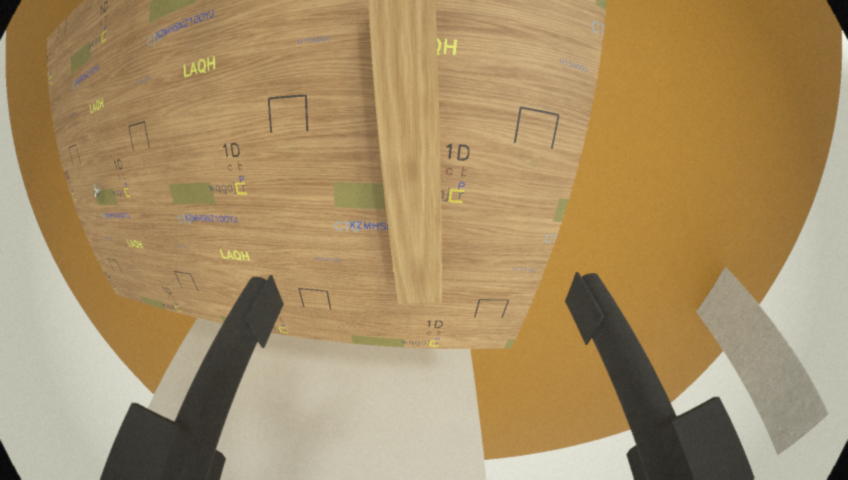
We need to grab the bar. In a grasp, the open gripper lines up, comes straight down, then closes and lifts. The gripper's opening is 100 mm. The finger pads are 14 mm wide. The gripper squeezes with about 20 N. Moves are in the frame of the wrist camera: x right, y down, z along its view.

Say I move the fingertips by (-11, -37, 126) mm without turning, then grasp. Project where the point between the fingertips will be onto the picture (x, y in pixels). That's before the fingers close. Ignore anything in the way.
(409, 213)

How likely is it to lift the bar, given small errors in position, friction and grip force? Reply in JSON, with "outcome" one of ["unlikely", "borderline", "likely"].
{"outcome": "unlikely"}
